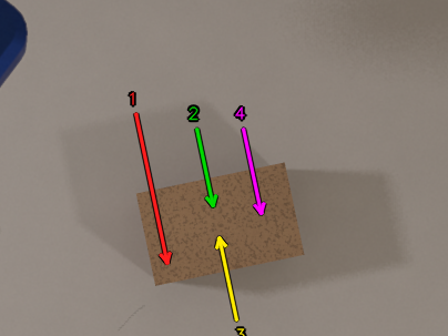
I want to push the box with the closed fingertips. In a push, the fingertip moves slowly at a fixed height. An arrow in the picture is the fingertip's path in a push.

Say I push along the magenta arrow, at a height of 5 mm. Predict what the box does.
It slides, and turns clockwise by about 35° (seen from above).
